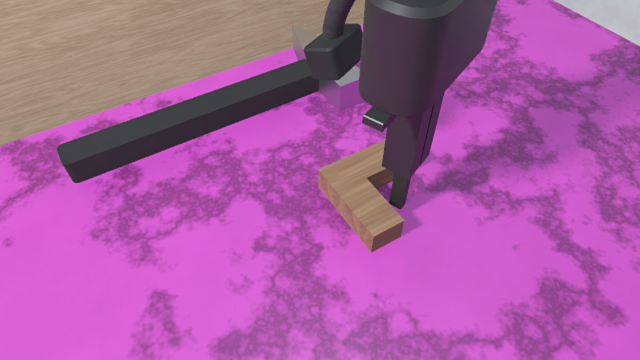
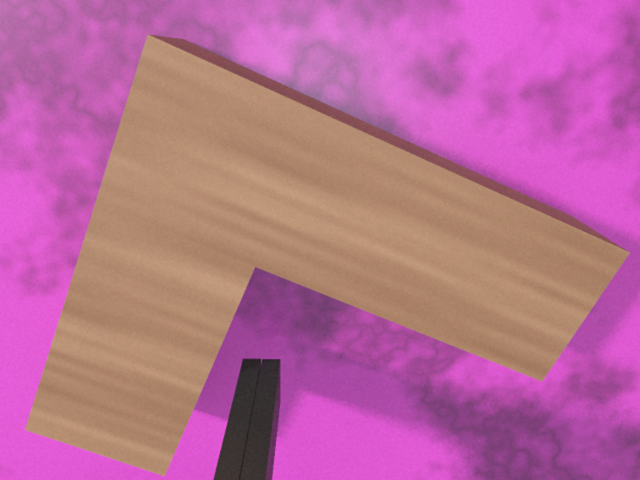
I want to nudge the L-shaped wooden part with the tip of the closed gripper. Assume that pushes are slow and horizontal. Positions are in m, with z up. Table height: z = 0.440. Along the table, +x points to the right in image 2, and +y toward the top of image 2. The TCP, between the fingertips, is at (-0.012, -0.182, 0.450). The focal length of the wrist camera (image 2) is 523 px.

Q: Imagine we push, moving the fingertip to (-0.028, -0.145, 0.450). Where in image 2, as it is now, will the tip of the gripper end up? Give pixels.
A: (168, 207)

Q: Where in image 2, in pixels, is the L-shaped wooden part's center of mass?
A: (281, 254)

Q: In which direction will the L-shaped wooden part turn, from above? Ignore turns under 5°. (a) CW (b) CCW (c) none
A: a
